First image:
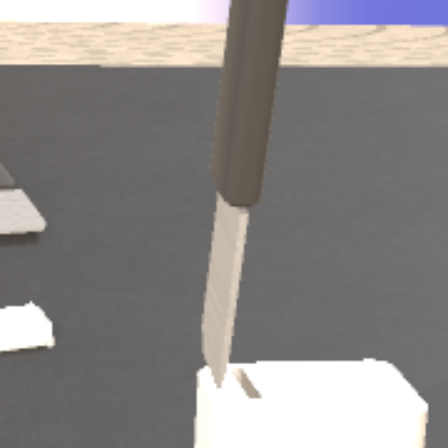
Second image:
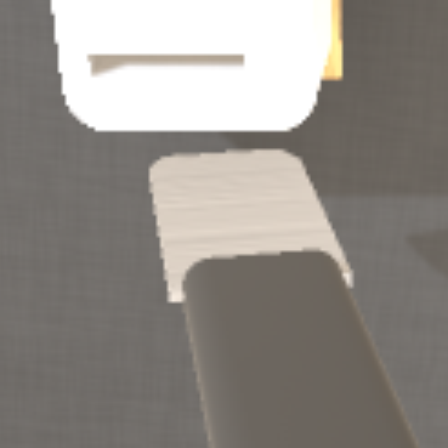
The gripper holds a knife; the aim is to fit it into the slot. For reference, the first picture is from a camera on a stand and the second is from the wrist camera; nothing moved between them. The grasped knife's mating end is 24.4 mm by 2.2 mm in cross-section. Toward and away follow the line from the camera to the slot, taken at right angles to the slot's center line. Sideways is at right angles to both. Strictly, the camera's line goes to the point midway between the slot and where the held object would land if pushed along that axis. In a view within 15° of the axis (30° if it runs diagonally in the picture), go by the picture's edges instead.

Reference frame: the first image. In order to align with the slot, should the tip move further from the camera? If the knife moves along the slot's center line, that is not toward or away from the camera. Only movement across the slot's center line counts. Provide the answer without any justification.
yes
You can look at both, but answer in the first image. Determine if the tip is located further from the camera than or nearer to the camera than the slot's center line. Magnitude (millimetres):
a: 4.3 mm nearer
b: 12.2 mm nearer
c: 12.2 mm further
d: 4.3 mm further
b
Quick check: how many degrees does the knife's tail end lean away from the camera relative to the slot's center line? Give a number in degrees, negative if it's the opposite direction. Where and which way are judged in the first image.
-12
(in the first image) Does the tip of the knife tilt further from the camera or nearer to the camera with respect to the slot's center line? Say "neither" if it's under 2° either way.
further
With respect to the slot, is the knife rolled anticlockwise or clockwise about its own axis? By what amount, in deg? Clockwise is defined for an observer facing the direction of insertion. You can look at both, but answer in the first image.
0°
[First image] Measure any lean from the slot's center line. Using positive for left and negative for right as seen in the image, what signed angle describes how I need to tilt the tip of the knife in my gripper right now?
-4°
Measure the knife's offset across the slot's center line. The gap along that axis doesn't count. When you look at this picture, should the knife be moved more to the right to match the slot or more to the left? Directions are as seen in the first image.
right
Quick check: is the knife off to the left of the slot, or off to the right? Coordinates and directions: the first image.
It's off to the left.
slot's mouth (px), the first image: (245, 383)
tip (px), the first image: (211, 370)
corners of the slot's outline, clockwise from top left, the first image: (228, 367), (241, 367), (263, 399), (249, 399)
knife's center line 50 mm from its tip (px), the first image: (230, 222)
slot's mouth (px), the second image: (167, 64)
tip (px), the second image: (221, 155)
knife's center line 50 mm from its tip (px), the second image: (253, 261)
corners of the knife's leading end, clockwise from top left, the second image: (162, 156), (278, 148), (278, 154), (163, 162)
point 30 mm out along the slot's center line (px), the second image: (135, 117)
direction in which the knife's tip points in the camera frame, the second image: [-0.22, -0.45, 0.87]
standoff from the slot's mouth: 8.2 mm
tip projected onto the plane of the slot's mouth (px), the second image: (227, 140)
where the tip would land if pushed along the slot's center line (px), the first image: (210, 395)
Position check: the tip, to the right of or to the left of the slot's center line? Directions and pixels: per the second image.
right
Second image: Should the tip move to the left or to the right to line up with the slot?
left
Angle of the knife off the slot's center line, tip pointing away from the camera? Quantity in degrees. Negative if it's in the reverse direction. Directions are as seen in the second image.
7
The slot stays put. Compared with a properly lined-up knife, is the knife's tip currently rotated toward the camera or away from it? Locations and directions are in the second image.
The tip is rotated 7° away from the camera.
